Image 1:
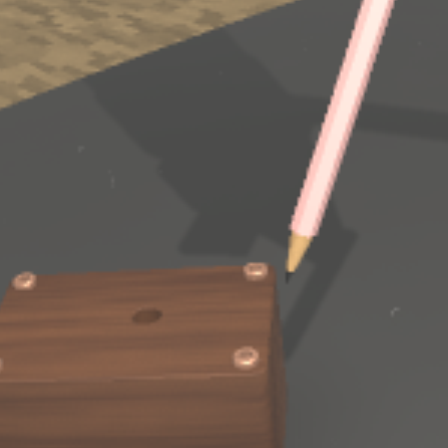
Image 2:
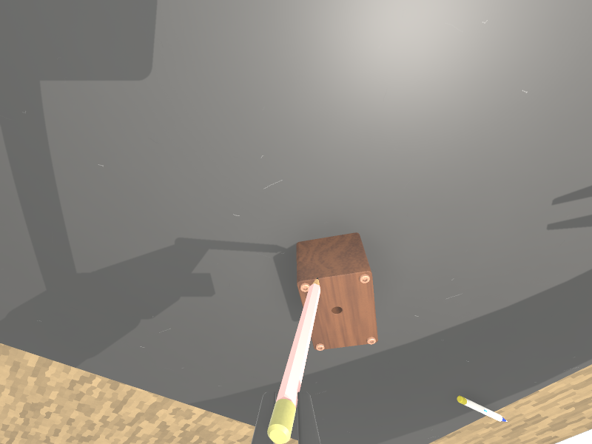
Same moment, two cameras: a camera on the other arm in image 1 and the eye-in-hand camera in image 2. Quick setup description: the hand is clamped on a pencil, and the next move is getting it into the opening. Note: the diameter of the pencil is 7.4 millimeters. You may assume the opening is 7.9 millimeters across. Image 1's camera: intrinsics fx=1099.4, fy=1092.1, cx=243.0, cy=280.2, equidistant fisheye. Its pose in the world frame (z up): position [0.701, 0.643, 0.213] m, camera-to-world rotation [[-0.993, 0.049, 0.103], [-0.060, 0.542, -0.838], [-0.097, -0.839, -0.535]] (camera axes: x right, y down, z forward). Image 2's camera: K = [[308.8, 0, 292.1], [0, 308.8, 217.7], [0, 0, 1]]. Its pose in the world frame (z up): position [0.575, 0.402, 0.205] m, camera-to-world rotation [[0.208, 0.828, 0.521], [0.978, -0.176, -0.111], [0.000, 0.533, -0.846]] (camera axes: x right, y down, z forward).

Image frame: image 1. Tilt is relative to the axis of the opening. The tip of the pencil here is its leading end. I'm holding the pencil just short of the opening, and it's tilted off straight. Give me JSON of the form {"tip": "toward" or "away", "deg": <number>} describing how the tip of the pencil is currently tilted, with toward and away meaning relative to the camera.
{"tip": "toward", "deg": 3}
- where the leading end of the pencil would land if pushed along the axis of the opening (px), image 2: (317, 274)
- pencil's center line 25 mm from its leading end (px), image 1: (312, 202)
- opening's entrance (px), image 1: (146, 315)
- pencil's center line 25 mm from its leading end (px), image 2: (313, 295)
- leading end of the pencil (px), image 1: (286, 282)
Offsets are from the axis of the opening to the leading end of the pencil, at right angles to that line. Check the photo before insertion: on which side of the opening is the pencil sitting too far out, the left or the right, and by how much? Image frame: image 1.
The right, 39 mm
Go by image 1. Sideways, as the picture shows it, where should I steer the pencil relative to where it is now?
Further left
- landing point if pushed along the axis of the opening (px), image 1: (287, 291)
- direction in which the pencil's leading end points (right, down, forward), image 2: [0.18, -0.22, 0.96]
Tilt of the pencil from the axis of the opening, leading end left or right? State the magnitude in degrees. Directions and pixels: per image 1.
21 deg left
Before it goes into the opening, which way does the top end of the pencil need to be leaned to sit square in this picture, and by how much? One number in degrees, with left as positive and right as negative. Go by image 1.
21°
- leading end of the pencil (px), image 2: (317, 278)
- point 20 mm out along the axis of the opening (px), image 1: (135, 253)
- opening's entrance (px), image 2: (336, 310)
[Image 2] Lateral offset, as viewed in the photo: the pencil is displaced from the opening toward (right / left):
Left
